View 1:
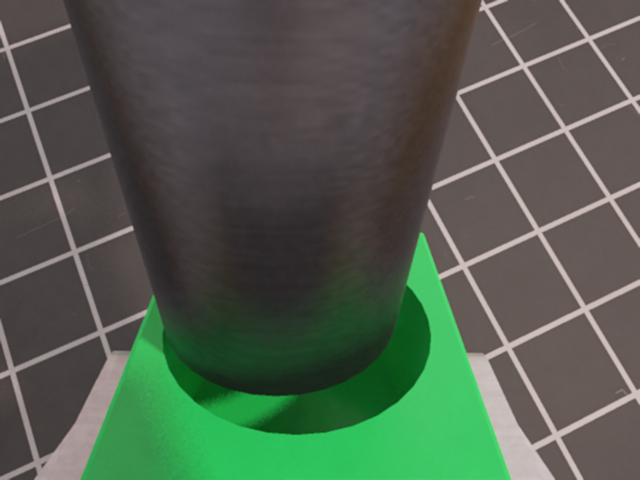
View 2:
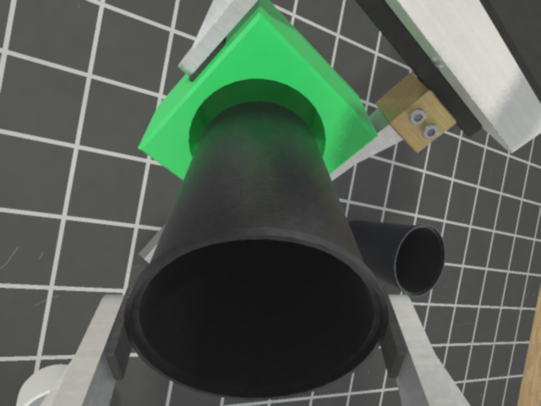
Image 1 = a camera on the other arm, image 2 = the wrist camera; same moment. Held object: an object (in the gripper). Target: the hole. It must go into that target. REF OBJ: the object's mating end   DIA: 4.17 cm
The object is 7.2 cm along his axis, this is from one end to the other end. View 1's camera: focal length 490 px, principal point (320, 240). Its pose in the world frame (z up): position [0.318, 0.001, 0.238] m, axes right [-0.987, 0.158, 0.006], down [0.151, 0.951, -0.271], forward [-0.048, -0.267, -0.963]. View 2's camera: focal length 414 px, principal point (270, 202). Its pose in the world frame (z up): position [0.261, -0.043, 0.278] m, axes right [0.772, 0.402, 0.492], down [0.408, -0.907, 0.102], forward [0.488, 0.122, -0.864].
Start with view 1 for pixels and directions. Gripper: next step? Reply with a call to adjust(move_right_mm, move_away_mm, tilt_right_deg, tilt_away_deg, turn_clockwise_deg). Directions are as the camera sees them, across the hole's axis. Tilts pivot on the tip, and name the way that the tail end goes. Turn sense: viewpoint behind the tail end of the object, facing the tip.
adjust(3.0, -2.9, 0, 0, 0)
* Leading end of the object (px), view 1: (281, 302)
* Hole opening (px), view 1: (298, 318)
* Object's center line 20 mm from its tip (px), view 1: (280, 207)
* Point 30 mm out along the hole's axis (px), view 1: (300, 166)
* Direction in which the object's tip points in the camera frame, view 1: [-0.03, 0.83, 0.56]
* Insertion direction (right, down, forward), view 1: [-0.03, 0.83, 0.56]
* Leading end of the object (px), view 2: (258, 157)
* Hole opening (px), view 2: (257, 145)
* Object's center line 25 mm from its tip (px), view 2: (258, 200)
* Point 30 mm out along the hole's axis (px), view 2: (257, 196)
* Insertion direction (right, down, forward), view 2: [-0.02, -0.60, 0.80]
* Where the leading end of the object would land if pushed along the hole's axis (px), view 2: (258, 156)
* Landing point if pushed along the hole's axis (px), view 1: (282, 307)

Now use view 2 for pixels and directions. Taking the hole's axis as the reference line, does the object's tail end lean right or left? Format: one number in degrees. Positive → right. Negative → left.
0

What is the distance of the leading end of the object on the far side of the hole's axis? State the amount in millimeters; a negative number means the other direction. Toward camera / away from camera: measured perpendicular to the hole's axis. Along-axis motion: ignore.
4.2

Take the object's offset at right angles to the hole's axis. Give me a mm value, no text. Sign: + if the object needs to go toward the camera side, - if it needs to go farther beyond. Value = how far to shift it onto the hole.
4.2
